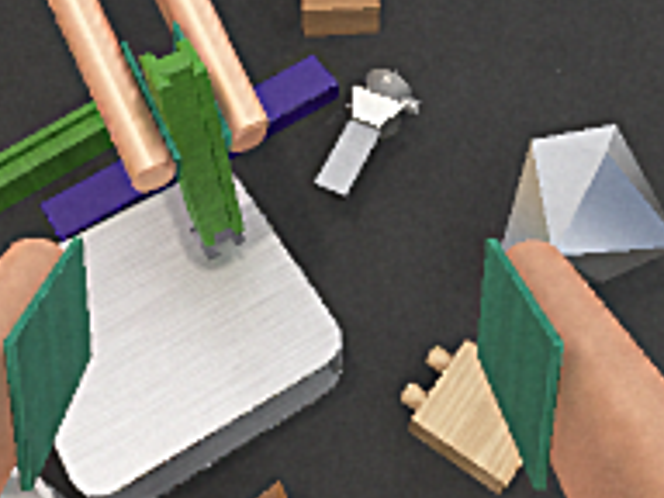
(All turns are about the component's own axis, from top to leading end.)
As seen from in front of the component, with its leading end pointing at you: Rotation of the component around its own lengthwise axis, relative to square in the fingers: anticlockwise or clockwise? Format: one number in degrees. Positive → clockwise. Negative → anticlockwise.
0
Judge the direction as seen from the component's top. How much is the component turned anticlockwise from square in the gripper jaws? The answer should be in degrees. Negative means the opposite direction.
0
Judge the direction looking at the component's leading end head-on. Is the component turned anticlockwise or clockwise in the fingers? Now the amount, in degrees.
0°
